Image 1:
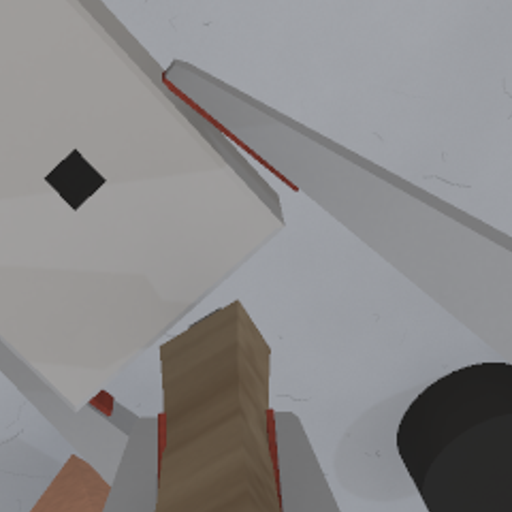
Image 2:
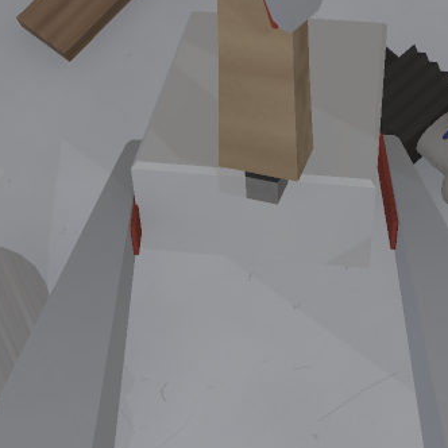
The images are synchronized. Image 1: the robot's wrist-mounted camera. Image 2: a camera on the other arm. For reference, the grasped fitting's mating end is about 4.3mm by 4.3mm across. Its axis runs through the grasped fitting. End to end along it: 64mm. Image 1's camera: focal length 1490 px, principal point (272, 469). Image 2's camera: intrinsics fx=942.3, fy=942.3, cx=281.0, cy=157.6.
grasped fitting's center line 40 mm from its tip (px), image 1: (217, 473)
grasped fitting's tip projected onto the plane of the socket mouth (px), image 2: (267, 192)
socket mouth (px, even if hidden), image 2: (291, 90)
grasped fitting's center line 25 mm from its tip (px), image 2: (263, 25)
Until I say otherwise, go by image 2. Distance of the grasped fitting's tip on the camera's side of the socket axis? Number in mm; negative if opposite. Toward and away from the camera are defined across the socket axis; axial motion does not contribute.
23
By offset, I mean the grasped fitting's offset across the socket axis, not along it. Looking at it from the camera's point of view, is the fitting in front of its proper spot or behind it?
front
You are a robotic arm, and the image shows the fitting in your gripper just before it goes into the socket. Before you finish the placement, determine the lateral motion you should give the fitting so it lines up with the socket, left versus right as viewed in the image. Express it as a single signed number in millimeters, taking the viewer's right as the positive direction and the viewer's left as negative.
+3 mm
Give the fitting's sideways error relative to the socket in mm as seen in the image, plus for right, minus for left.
-3 mm
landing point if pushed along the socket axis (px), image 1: (214, 330)
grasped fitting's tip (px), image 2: (267, 191)
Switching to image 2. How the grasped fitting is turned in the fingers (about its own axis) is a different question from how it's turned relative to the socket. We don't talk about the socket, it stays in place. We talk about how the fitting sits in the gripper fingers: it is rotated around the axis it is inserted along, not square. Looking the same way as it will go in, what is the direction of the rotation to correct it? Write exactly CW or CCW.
CW
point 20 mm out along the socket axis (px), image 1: (59, 226)
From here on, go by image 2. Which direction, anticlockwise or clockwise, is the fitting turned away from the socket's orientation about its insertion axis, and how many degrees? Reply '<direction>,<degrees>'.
clockwise,10
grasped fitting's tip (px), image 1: (214, 331)
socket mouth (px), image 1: (75, 179)
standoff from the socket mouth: 0 mm
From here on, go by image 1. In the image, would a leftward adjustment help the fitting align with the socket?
Yes
